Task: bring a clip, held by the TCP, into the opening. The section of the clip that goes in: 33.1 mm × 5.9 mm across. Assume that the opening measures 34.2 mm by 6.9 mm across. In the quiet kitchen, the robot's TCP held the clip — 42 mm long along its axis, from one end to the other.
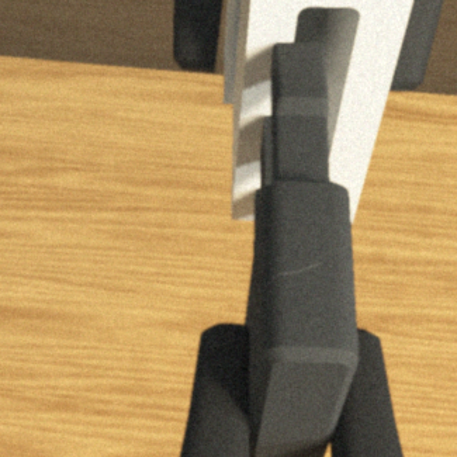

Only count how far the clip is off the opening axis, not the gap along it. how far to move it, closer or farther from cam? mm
closer, 3 mm
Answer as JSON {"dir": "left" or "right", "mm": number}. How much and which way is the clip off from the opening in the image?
{"dir": "left", "mm": 3}
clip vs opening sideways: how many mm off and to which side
3 mm, left
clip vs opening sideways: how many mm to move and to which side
3 mm, right
